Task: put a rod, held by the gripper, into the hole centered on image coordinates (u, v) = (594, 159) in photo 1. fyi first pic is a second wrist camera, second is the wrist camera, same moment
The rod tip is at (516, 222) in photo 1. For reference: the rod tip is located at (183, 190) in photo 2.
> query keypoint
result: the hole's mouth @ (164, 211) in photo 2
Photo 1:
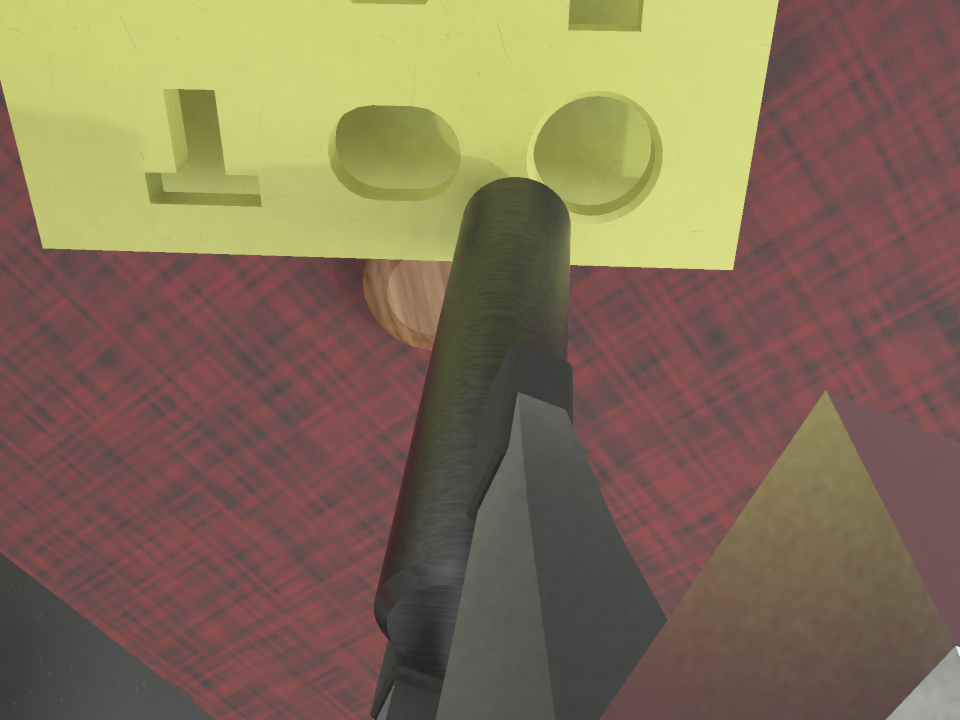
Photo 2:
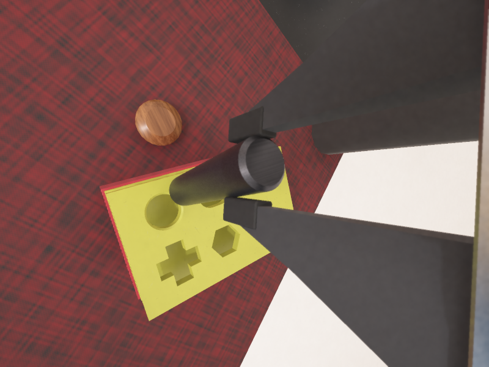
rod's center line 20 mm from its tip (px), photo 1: (508, 284)
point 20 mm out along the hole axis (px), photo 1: (602, 196)
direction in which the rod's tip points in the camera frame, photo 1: [0.10, -0.61, 0.78]
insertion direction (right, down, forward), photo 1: [0.05, -0.49, 0.87]
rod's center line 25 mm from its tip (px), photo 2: (198, 185)
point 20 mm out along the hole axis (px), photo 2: (173, 215)
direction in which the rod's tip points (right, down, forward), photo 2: [-0.52, 0.14, 0.84]
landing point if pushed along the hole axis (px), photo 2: (180, 190)
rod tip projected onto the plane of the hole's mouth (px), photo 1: (517, 210)
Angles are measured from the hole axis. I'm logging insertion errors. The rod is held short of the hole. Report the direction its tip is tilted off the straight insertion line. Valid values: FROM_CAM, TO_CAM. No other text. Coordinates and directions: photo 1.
TO_CAM
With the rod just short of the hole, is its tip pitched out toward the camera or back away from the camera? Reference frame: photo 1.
Out toward the camera
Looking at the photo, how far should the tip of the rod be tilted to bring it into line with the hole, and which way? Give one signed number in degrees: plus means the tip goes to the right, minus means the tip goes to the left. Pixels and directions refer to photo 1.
-4°
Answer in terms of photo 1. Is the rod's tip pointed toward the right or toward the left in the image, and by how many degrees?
Toward the right, 4°
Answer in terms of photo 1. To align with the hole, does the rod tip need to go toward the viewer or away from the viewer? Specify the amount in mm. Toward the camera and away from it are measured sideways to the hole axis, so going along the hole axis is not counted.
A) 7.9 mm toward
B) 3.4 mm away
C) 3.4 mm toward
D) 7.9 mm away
A
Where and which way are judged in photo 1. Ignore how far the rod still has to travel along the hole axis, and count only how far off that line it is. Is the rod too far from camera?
Yes
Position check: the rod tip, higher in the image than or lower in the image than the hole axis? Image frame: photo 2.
higher
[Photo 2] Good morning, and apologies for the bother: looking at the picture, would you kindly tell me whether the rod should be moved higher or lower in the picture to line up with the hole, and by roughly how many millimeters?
Lower, by 15.6 mm
